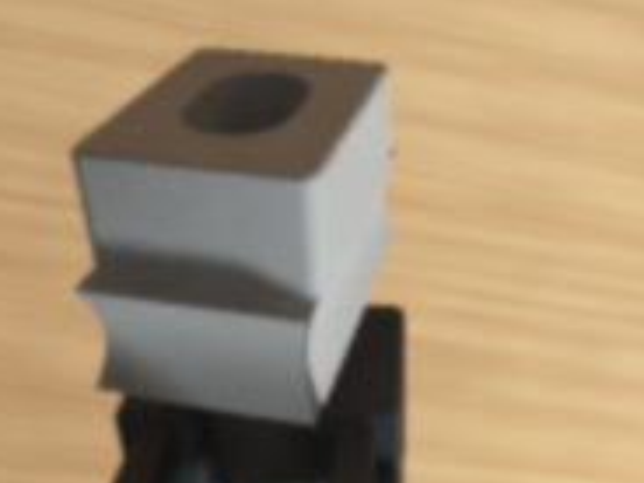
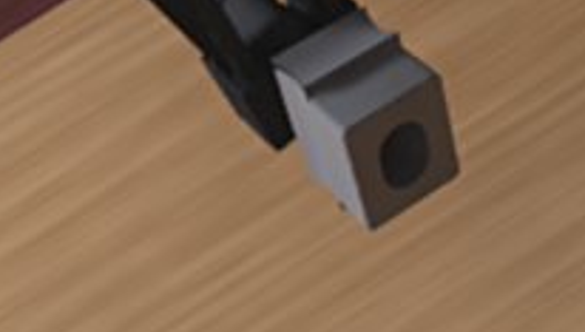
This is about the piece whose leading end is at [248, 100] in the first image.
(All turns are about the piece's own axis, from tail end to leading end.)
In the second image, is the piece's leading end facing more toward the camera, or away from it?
toward
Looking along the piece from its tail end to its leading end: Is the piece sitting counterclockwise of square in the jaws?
yes
